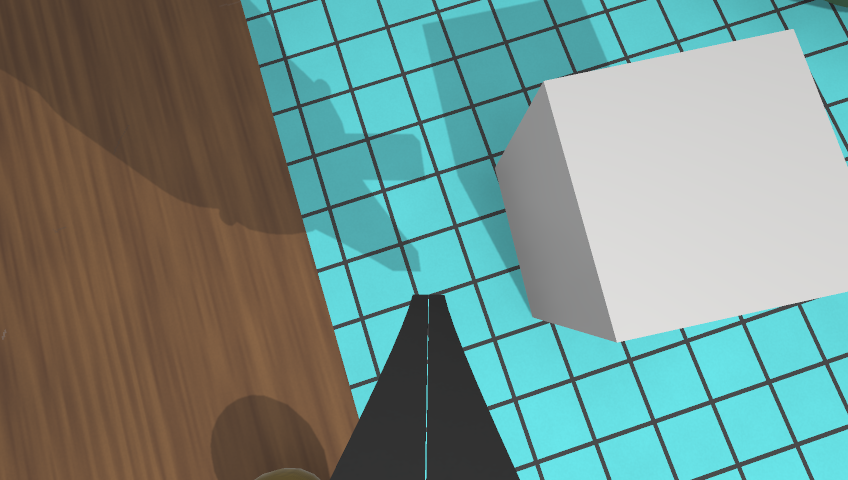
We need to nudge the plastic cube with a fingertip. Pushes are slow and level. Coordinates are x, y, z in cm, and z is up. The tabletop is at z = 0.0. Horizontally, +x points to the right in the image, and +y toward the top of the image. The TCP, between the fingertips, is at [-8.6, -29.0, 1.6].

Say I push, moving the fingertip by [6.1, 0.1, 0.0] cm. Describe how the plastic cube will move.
It slides, and turns counterclockwise by about 30° (seen from above).

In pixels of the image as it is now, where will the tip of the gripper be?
[617, 296]

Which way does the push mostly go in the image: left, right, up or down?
right

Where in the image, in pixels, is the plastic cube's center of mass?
[632, 207]
